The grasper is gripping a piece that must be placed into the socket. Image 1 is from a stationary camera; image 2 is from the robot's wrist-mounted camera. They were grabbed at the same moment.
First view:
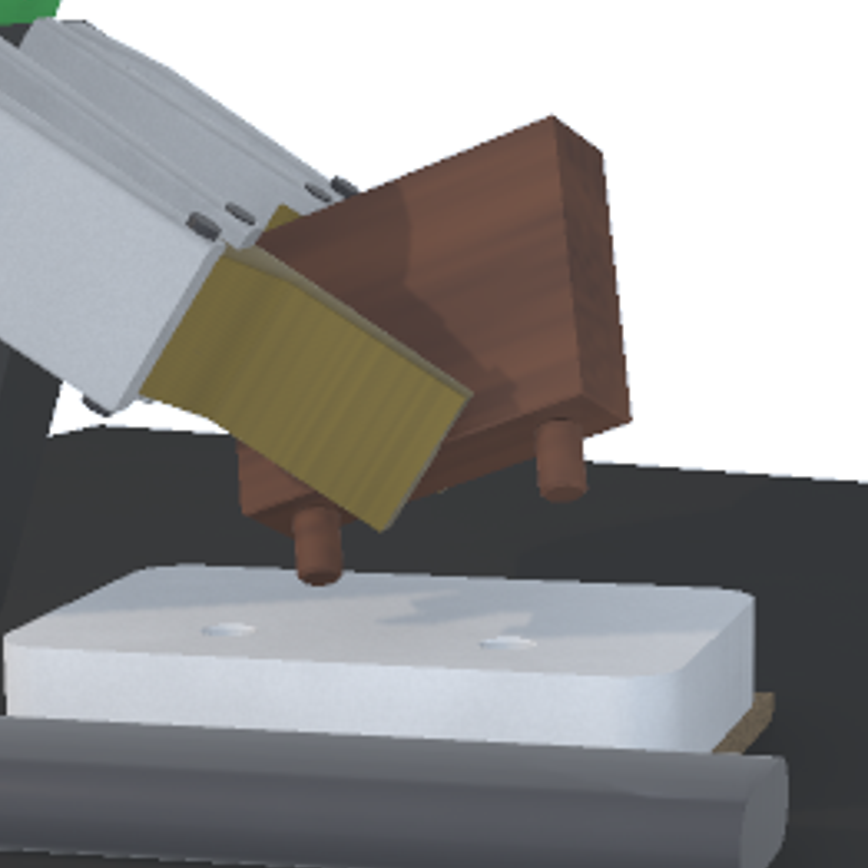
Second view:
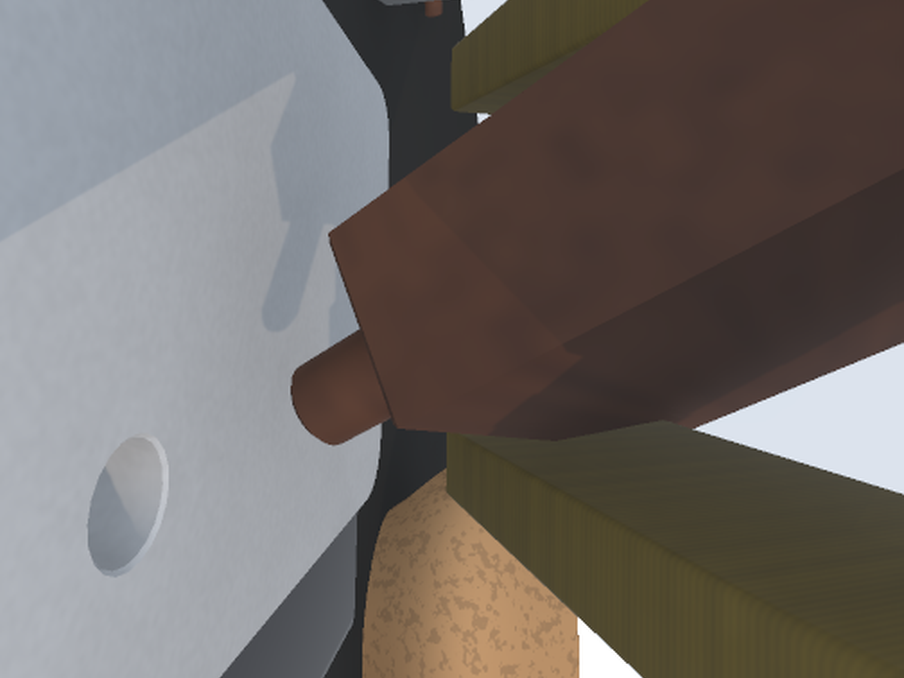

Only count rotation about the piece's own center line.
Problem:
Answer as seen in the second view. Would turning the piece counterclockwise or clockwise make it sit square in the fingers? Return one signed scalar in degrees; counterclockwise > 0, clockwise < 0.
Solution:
15
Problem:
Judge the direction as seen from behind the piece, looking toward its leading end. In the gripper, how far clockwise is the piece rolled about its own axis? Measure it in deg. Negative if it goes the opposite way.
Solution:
15
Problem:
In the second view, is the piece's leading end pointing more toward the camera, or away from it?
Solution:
Away
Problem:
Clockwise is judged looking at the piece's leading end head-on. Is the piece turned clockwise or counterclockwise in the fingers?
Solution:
Counterclockwise
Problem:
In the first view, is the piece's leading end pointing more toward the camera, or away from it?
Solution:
Toward
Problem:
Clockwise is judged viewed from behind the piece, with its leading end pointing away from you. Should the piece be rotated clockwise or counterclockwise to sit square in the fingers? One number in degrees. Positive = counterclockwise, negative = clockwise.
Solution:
15
